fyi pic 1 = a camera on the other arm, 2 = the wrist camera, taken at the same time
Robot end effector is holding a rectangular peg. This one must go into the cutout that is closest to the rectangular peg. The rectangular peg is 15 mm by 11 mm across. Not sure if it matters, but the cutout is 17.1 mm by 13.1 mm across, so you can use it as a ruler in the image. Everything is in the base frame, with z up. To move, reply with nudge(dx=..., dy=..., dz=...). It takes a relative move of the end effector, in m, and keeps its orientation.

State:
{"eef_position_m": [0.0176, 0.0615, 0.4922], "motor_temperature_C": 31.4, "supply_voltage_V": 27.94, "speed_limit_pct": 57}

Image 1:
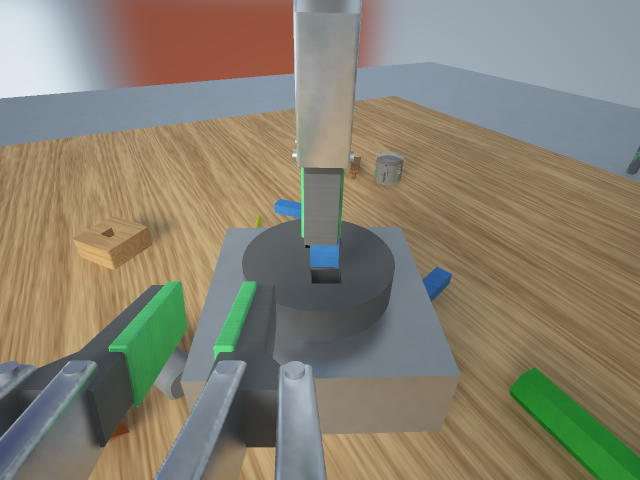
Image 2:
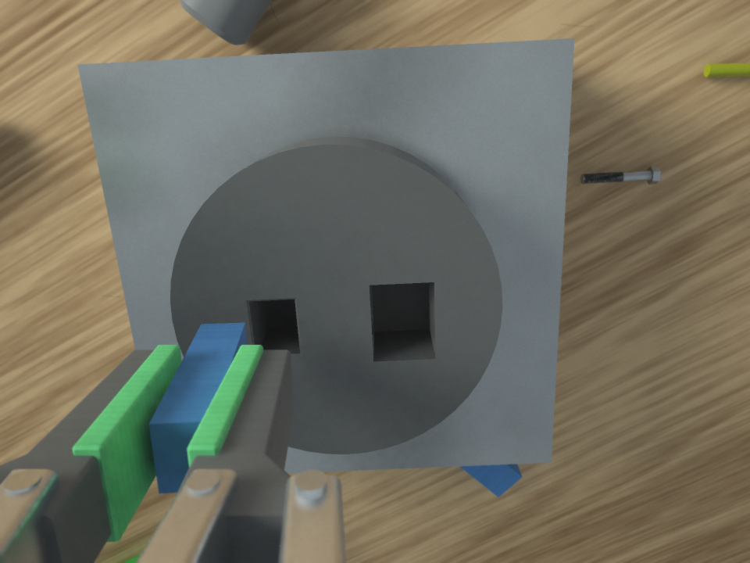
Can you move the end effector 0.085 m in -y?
nudge(dx=0.0000, dy=-0.0850, dz=0.0000)
